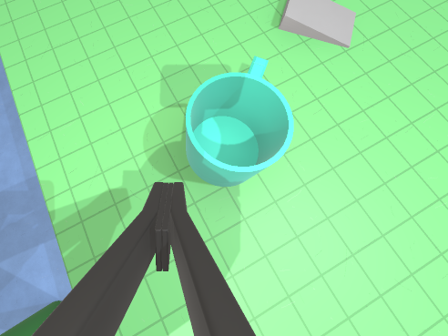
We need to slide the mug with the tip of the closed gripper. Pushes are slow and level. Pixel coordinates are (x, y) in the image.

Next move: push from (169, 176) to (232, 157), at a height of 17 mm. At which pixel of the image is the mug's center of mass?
(230, 132)

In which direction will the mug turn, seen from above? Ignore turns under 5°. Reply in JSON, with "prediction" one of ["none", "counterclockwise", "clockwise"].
{"prediction": "counterclockwise"}
